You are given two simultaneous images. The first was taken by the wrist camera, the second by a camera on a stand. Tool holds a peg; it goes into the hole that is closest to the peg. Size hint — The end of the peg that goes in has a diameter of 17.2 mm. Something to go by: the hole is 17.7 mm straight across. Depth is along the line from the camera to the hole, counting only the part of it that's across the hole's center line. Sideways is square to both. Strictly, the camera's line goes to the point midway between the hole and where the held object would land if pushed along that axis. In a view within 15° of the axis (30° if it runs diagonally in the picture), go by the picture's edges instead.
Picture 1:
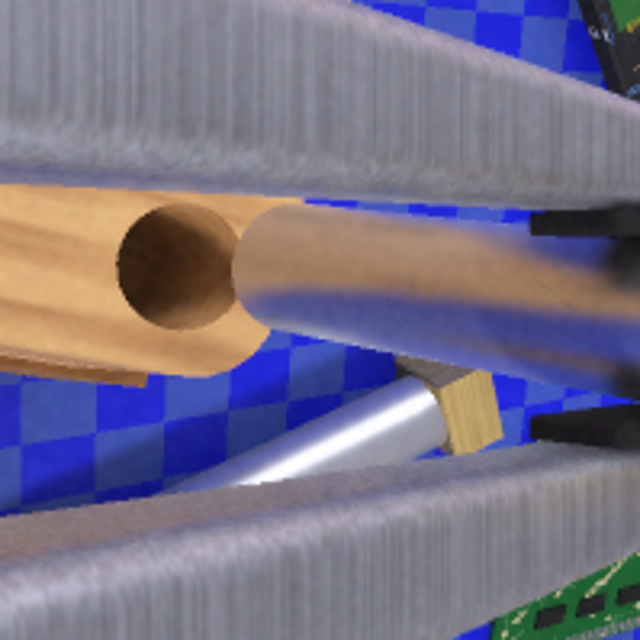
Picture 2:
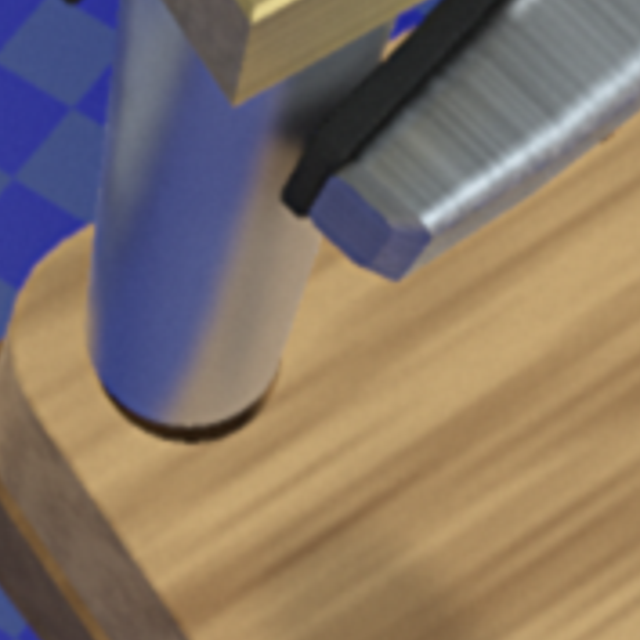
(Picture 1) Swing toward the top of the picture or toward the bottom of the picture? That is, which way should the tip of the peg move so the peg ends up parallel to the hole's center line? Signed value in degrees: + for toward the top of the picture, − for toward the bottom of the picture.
-5
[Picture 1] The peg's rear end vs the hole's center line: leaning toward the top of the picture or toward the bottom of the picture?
down
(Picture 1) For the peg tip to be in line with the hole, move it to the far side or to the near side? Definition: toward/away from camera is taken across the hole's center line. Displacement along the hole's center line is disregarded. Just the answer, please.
near side
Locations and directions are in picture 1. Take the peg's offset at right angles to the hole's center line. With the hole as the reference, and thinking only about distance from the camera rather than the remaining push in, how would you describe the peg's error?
Further from the camera than the target
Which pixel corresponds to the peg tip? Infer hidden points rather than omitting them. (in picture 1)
[286, 266]
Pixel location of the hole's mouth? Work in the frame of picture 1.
[183, 266]
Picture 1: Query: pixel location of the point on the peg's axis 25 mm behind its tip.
[402, 283]
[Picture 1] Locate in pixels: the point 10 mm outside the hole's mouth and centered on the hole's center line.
[223, 266]
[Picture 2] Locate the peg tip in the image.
[183, 336]
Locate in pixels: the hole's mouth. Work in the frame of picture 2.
[187, 350]
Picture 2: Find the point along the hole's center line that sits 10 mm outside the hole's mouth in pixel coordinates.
[202, 323]
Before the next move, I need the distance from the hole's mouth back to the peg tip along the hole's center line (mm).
18
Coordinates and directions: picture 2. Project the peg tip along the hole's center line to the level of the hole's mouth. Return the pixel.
[157, 383]
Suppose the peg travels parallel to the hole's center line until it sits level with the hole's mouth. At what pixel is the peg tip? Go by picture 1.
[214, 266]
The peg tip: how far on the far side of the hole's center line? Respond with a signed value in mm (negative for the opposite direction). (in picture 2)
-4
